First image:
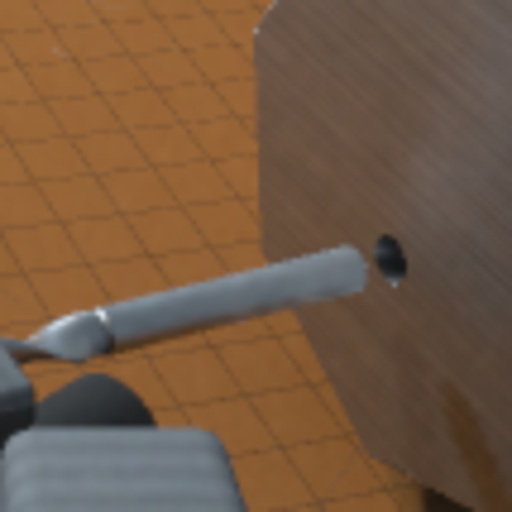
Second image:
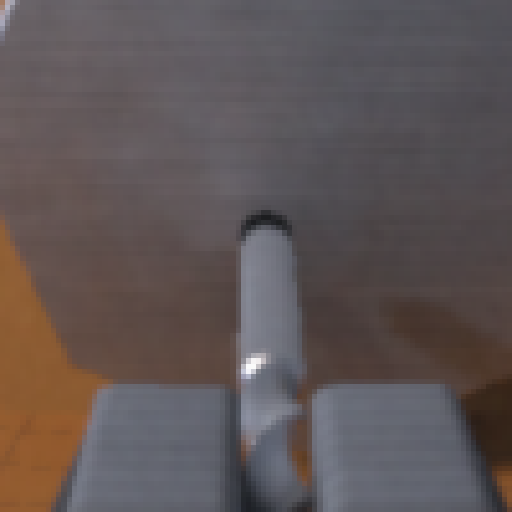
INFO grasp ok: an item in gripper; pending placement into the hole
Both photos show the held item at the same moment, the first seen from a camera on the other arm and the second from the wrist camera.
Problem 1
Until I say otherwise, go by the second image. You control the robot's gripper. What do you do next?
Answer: It's lined up and straight, so push it straight in.
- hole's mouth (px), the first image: (390, 259)
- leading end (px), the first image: (354, 268)
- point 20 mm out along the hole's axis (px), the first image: (233, 298)
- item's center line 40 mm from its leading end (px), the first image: (20, 353)
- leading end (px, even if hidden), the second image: (266, 250)
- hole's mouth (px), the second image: (265, 236)
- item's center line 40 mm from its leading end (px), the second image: (274, 441)
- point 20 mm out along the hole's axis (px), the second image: (268, 308)
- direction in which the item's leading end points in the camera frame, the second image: [0.00, -0.19, 0.98]
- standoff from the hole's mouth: 5 mm
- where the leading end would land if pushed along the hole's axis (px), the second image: (265, 235)
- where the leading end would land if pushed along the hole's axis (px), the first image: (390, 259)

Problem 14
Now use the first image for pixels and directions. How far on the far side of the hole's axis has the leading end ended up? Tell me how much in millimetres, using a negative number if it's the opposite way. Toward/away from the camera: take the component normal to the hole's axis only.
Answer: 0

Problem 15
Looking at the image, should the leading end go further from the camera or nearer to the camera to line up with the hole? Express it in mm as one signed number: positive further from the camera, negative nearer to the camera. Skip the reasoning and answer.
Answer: 0
